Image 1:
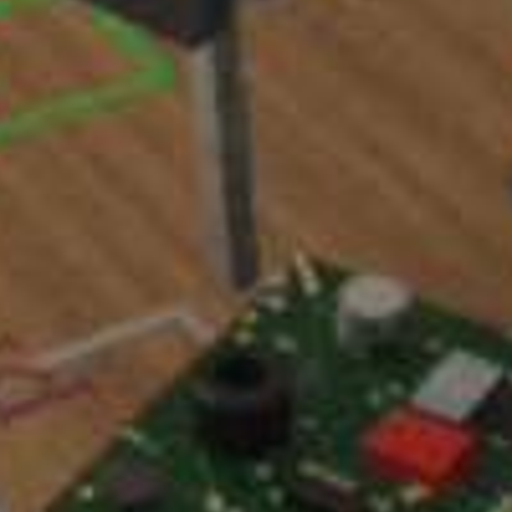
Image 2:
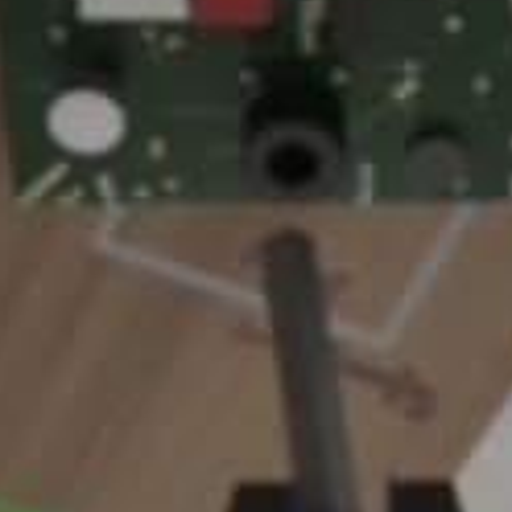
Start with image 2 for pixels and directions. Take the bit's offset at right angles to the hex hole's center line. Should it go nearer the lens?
Yes

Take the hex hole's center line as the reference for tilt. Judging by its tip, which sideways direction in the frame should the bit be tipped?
Right
